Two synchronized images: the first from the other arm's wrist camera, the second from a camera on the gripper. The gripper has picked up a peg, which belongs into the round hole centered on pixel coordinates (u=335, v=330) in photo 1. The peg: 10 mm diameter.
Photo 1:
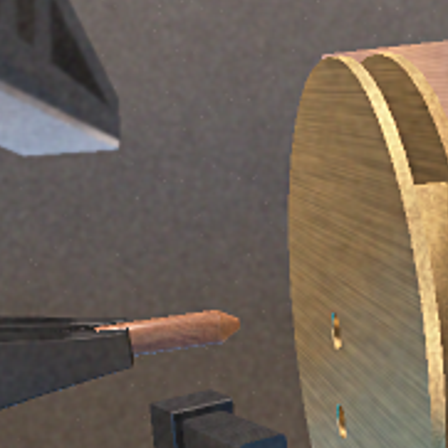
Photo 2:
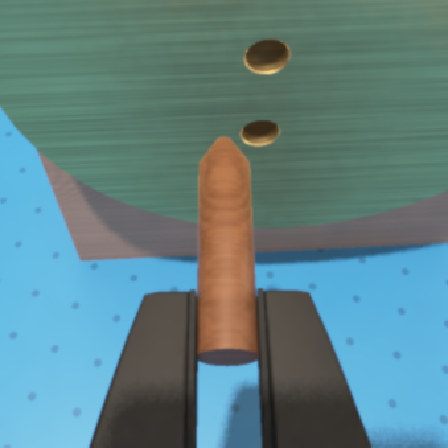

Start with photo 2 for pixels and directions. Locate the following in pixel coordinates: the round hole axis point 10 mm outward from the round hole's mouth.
(272, 87)
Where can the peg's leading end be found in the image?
(223, 140)
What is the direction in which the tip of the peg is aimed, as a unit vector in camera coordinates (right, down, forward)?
[0.00, -0.80, 0.60]
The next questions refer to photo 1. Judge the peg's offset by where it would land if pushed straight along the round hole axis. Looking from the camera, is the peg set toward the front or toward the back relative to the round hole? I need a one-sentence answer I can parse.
It is set toward the back.
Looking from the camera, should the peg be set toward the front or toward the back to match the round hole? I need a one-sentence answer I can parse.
It should be set toward the front.
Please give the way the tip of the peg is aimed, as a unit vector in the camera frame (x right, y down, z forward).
[0.98, -0.16, 0.14]
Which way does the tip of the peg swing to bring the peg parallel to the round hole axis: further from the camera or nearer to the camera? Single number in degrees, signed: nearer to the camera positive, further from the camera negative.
-3
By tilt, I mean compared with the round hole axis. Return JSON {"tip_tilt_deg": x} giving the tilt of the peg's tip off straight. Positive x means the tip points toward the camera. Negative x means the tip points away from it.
{"tip_tilt_deg": 3}
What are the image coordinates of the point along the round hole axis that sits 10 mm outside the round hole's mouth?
(303, 334)
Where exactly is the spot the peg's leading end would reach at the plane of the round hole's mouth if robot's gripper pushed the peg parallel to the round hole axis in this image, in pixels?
(326, 314)
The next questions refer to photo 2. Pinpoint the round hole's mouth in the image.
(267, 57)
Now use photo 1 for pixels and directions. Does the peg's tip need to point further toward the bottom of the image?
Yes
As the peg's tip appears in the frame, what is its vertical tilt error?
Tip tilted up
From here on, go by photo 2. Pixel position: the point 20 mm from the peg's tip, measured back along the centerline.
(225, 230)
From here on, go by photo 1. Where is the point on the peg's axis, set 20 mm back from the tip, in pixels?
(173, 333)
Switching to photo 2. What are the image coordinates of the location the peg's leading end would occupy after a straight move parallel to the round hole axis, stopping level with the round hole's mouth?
(216, 50)
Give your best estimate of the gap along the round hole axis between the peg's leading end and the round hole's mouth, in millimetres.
27.0
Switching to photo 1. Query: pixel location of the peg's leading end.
(239, 323)
